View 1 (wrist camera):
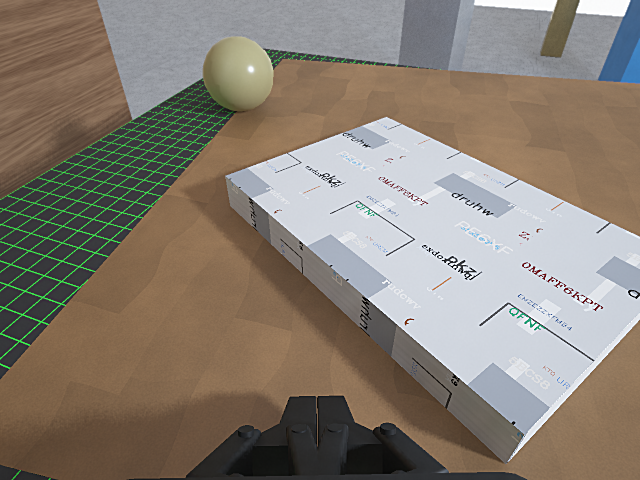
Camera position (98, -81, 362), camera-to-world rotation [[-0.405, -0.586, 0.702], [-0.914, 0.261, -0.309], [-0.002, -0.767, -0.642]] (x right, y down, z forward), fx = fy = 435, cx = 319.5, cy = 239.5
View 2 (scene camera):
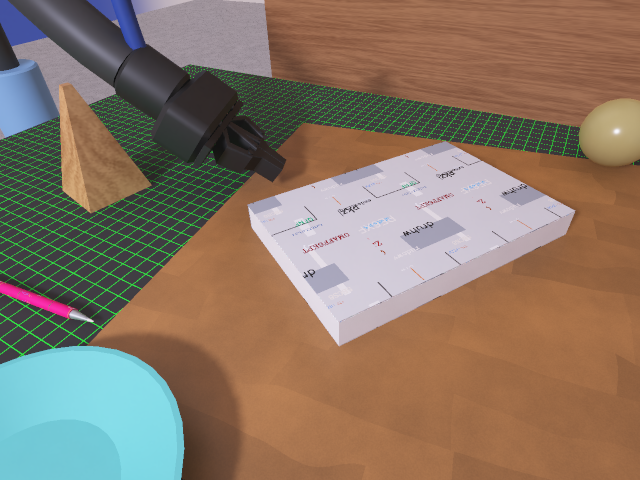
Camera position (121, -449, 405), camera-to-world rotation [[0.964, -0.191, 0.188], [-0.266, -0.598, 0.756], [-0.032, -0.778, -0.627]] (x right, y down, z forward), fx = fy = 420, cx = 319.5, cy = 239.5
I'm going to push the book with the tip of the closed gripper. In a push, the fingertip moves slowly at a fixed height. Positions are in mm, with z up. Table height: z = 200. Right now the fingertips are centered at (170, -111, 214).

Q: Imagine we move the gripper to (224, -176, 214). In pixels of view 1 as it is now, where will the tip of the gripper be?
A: (393, 271)

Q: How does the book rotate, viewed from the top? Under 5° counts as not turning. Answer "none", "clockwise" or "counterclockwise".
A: none
